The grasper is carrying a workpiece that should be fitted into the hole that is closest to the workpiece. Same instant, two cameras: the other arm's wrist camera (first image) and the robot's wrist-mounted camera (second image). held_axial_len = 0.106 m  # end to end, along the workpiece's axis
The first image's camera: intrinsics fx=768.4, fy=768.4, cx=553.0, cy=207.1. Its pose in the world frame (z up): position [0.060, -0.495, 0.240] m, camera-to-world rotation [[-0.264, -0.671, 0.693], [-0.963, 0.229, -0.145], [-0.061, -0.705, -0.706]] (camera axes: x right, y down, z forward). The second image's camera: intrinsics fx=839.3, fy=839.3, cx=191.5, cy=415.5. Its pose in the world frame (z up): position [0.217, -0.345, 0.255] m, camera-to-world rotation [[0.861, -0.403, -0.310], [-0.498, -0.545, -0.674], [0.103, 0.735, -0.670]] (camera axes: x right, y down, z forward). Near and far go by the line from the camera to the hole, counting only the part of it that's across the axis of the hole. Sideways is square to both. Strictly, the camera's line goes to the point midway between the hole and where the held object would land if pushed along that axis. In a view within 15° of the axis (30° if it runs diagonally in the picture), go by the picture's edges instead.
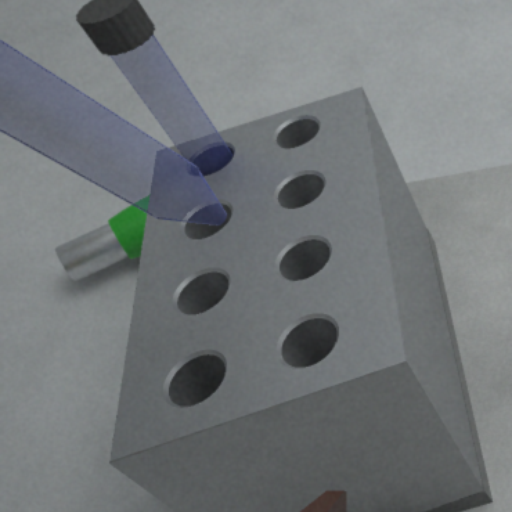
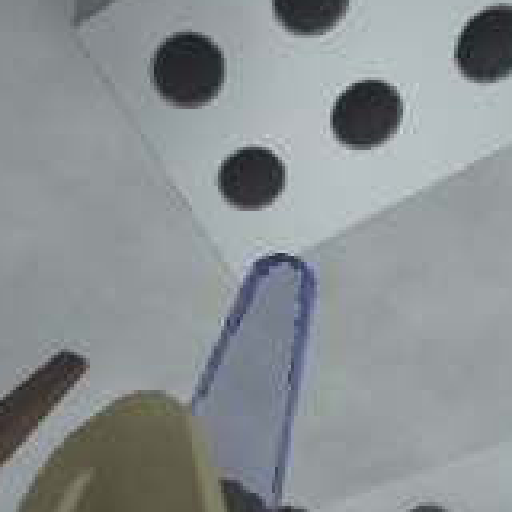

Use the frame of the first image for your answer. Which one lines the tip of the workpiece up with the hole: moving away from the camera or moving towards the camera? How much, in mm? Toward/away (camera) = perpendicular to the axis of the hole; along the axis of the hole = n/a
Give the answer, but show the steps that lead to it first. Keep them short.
The first image: tip at [221, 218], hole at [307, 340]
The second image: tip at [285, 270], hole at [251, 179]
Let g be the gap along the axis, d the offset away from the first image's camera, and s the offset to the right in the first image
s ≈ 0.6 mm
In the first image it looks 32.3 mm out along the axis: 0.68 g + 0.73 d = 32.3
In the second image it looks 18.2 mm out along the axis: 0.45 g - 0.59 d + 0.67 s = 18.2
Solving: g = 43.9 mm, d = 3.3 mm
So: 3.3 mm towards
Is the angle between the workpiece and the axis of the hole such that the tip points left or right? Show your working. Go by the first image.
Tip at [221, 218]
30 mm back along its center line: [94, 142]
If it were straight, that would be at [143, 113]
The difference has a component of 57.7 px left
At about 5.75 px/mm, that's 57.7 / 5.75 = 10.0 mm
Its tail end leans asin(10.0 / 30) = 19° that way, so its tip points right
So: right
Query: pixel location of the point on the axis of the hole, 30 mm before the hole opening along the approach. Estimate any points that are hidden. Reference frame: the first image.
[254, 267]
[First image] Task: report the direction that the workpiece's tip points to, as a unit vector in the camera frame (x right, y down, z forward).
[0.48, 0.49, 0.73]
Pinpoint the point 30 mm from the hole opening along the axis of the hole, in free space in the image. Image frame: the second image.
[264, 244]
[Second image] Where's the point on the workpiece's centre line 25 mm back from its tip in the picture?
[272, 311]
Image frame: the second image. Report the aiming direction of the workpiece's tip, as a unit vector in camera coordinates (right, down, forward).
[0.18, -0.43, 0.89]
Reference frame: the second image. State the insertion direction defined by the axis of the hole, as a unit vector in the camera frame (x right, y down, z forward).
[-0.04, -0.66, 0.75]
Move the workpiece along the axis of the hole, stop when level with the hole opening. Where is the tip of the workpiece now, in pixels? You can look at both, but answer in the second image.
[261, 170]
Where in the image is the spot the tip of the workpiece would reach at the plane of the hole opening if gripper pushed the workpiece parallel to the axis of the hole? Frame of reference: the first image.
[304, 331]
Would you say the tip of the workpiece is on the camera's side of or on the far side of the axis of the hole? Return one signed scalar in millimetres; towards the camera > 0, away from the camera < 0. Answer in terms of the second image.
1.6
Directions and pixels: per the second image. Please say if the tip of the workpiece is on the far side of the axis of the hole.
no
